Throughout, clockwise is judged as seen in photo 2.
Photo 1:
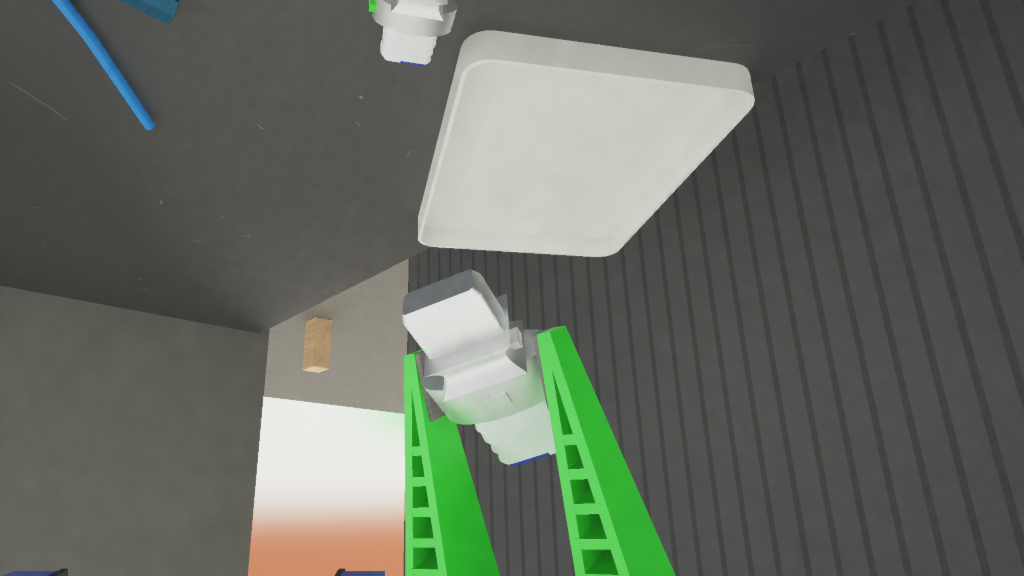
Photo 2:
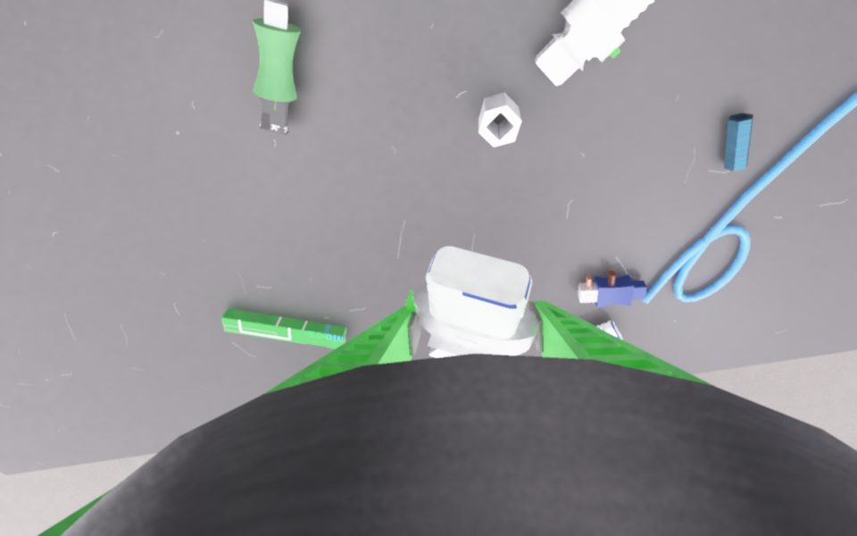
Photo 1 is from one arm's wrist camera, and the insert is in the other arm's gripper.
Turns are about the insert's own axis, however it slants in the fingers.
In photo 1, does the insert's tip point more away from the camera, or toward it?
toward
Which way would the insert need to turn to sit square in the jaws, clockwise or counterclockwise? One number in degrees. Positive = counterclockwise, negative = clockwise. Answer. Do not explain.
18.2
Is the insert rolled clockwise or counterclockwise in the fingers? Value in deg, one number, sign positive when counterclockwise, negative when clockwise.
-18.2
